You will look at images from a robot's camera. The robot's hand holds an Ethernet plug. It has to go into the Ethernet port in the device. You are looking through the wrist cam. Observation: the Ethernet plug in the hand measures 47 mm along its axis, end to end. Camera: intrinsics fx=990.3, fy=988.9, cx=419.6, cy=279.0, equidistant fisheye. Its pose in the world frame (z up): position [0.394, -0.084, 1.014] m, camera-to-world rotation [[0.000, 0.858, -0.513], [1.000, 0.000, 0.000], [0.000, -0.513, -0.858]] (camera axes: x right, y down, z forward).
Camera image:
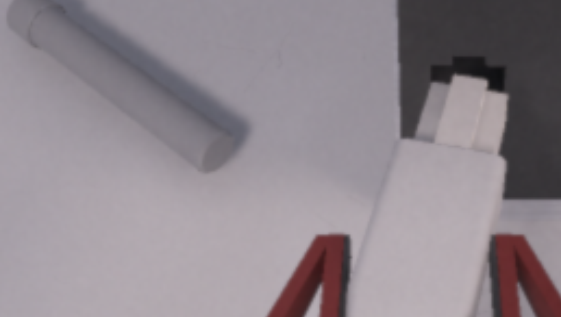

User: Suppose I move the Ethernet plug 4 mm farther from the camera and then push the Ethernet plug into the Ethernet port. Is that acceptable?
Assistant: Not yet. Swing the Ethernet plug's rear end 12° right and 5° farther from the camera, pivoting on its tip. Then make that move, and slide it straight in.

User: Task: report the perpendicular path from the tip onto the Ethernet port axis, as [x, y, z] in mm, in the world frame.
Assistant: [0.0, 0.2, -3.9]

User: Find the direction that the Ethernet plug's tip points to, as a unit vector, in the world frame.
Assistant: [-0.97, 0.22, -0.07]

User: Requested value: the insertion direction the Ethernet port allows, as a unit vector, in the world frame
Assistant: [-1.00, 0.00, 0.00]
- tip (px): [469, 102]
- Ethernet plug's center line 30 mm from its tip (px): [427, 255]
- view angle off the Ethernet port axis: 48°
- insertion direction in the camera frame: [0.00, -0.86, 0.51]
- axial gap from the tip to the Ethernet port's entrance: 8 mm
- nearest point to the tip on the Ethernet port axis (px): [469, 118]
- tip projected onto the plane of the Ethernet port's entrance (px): [467, 63]
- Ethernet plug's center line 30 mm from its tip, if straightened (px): [475, 269]
